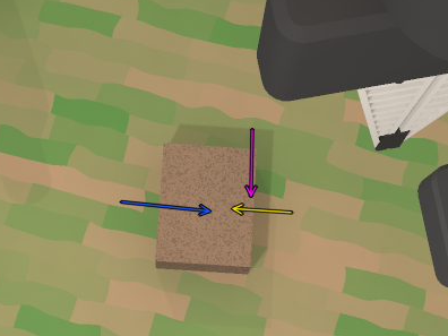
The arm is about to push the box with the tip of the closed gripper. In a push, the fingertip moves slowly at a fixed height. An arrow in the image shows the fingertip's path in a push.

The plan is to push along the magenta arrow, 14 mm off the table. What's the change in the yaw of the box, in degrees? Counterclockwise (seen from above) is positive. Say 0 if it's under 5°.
-27
